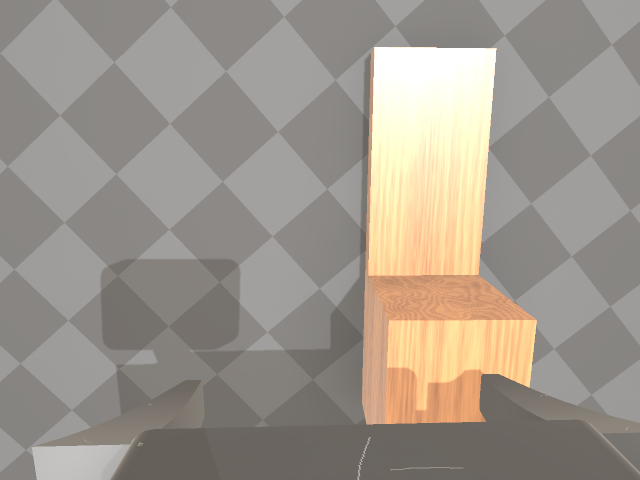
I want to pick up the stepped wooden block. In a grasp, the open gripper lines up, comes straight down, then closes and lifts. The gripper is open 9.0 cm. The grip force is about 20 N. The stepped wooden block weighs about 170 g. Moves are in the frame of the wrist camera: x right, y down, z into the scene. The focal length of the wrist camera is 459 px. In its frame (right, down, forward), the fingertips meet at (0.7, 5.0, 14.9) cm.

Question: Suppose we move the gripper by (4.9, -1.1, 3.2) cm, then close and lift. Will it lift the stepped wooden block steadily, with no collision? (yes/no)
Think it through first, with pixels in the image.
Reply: Open fingertips: (350, 341) and (577, 336)
Their height above the table: 4.2 cm
Way in: clear.
The fingers overlap it by 2.3 cm from their tips.
Width at the pads: 5.0 cm
Once gripped, the pads press on it head-on.
Weight: about 170 g
Center of mass: (430, 328), 0.1 cm horizontally from the middle of where it's gripped
The pads can hold that.
Answer: yes
